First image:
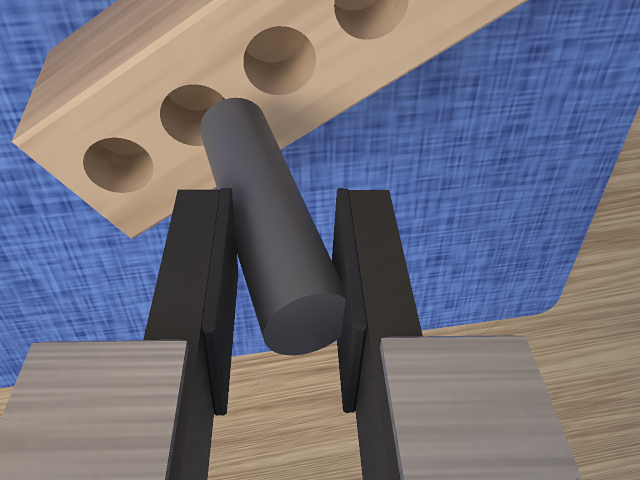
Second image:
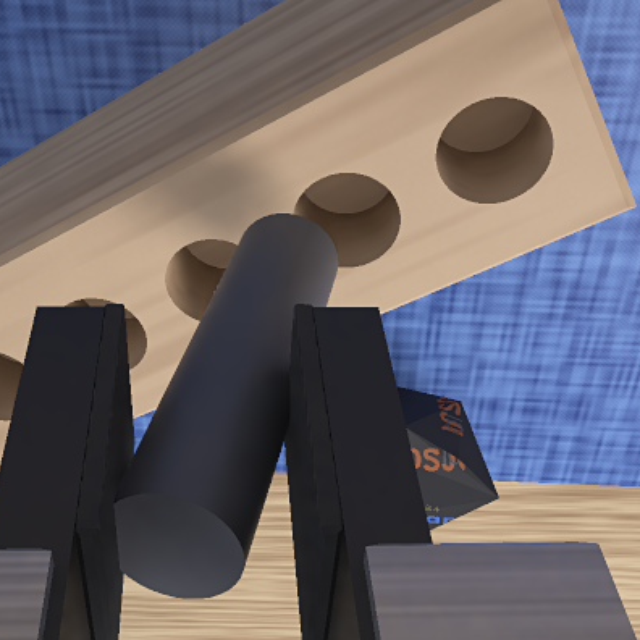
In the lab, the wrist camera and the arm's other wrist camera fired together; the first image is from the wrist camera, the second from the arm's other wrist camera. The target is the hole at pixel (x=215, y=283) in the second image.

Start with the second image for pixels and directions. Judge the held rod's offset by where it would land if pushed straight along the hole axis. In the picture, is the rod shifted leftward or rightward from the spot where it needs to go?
It's shifted rightward.
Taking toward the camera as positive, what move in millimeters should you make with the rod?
-10.0 mm
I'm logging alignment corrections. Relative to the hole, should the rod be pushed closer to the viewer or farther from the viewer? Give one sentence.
It should be pushed farther from the viewer.
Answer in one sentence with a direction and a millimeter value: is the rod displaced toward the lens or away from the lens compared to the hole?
It is displaced 10.0 mm toward the lens.
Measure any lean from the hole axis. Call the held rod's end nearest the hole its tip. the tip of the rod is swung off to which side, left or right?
right
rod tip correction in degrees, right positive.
-9
